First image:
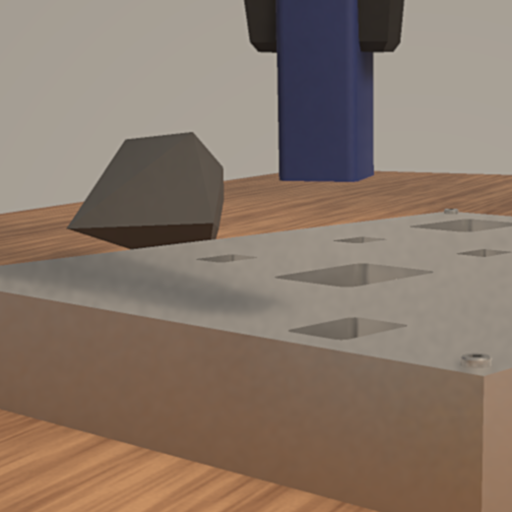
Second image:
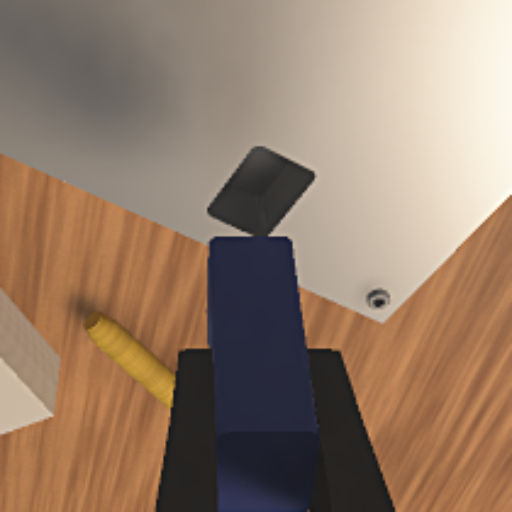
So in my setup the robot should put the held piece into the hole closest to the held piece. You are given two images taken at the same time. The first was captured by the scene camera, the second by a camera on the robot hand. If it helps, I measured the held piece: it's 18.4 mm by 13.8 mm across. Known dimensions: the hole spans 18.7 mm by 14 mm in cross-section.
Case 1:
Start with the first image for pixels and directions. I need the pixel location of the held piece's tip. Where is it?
[327, 177]
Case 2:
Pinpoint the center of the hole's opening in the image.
[348, 328]
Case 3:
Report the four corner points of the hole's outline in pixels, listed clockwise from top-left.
[283, 330], [353, 316], [411, 325], [342, 340]
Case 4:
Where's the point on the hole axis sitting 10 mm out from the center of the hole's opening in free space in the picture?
[347, 272]
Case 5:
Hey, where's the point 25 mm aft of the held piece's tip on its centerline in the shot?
[326, 31]
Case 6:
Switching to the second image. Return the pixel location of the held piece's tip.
[248, 278]
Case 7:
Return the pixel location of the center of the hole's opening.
[260, 194]
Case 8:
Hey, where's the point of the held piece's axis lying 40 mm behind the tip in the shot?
[264, 470]
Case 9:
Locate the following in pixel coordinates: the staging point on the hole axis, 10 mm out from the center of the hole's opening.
[264, 227]
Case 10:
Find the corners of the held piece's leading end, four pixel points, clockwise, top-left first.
[208, 236], [293, 235], [285, 318], [206, 318]
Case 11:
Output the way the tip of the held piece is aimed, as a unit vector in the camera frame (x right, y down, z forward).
[-0.01, -0.67, 0.75]
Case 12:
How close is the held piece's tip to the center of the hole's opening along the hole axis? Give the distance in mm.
26 mm
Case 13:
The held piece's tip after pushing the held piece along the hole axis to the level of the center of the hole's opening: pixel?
[240, 185]
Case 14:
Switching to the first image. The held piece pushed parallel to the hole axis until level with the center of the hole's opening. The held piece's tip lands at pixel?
[329, 325]
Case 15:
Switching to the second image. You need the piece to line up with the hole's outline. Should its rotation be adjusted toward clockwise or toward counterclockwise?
It should be adjusted toward clockwise.
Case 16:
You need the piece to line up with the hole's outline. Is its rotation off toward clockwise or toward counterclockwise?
It's off toward counterclockwise.
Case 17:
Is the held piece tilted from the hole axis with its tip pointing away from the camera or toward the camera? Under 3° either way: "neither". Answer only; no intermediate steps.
neither
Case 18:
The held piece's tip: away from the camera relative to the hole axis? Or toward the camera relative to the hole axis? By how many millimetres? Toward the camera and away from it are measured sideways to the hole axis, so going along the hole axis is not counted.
toward, 3 mm
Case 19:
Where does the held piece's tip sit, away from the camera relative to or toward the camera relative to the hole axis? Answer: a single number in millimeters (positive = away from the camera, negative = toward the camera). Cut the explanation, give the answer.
-3
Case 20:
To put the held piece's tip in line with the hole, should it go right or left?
right
